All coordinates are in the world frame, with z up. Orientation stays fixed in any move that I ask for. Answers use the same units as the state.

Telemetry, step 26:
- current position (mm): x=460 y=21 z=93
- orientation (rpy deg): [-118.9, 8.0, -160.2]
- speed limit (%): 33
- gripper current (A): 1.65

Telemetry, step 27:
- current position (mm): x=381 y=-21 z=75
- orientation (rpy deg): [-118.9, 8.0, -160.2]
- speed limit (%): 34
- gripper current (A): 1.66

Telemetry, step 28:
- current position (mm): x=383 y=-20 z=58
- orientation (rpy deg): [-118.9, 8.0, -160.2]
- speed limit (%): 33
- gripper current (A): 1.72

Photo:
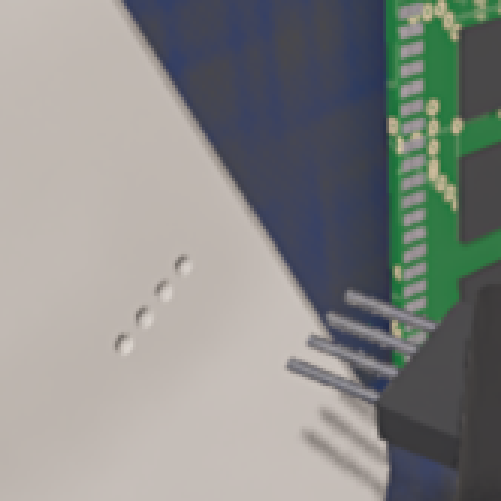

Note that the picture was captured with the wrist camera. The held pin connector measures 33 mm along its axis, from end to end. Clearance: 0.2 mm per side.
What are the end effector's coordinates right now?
x=383 y=-20 z=58
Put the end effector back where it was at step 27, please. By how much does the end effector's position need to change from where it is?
x=-2 y=-1 z=17
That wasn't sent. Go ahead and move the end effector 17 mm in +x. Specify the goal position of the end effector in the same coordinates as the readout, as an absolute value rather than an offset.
x=400 y=-20 z=58
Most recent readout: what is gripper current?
1.72 A
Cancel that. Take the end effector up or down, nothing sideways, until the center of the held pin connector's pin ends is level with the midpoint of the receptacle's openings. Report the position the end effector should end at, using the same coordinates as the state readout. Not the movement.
x=383 y=-20 z=44
